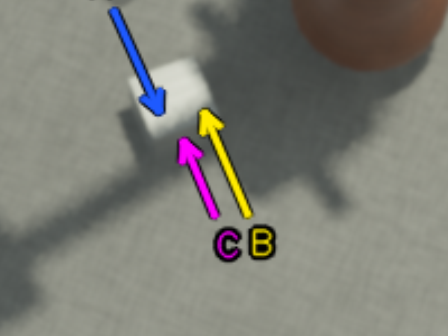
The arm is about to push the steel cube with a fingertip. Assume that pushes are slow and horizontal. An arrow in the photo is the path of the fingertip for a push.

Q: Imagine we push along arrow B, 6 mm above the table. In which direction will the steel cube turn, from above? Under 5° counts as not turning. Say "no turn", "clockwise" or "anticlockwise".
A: anticlockwise
